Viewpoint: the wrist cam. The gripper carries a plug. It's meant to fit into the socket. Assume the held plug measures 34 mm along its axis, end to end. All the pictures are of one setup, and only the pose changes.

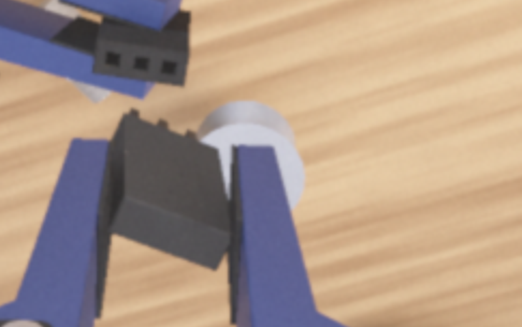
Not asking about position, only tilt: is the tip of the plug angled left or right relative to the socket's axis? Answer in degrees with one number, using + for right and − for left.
-4
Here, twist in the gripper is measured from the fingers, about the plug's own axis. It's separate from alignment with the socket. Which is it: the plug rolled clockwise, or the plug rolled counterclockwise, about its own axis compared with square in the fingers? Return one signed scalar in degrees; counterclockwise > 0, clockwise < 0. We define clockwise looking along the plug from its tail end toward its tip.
-22
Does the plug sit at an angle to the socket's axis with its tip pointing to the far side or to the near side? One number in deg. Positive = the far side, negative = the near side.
0
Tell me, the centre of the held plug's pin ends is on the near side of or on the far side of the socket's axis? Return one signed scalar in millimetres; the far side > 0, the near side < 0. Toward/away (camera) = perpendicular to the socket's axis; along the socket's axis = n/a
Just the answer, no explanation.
2.7
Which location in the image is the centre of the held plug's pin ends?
(161, 123)
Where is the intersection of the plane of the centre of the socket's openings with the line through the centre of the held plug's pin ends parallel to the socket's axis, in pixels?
(164, 80)

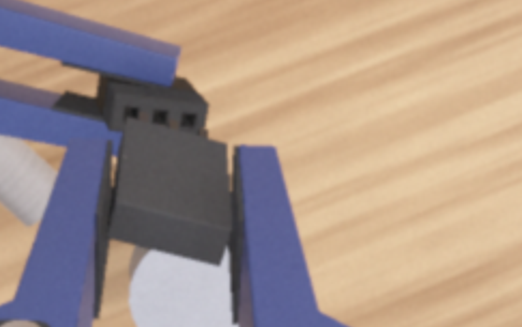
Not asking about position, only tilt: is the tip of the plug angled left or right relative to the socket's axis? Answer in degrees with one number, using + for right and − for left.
11
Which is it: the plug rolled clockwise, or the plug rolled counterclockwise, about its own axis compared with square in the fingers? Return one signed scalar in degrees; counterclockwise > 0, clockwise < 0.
-14
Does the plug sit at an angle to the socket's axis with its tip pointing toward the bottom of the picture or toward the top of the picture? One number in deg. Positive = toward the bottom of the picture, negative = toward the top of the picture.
-11
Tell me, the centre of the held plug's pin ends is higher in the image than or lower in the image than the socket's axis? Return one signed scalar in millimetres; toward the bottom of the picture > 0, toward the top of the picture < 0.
-1.4
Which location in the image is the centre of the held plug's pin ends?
(173, 124)
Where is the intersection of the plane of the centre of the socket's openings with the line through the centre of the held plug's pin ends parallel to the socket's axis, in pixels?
(162, 109)

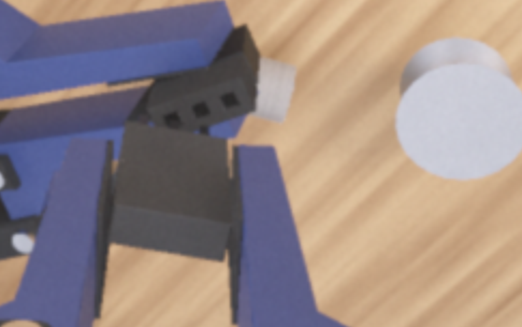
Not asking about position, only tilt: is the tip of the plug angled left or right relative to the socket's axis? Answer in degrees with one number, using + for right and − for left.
-5
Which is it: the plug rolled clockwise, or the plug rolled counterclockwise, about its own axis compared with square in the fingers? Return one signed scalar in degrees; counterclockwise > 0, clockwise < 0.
-8
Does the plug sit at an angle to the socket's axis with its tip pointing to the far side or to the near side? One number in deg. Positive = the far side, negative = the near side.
3
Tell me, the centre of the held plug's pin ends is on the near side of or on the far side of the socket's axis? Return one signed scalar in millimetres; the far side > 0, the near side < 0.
2.7
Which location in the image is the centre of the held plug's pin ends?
(173, 124)
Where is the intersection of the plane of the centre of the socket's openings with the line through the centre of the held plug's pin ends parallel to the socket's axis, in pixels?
(174, 120)
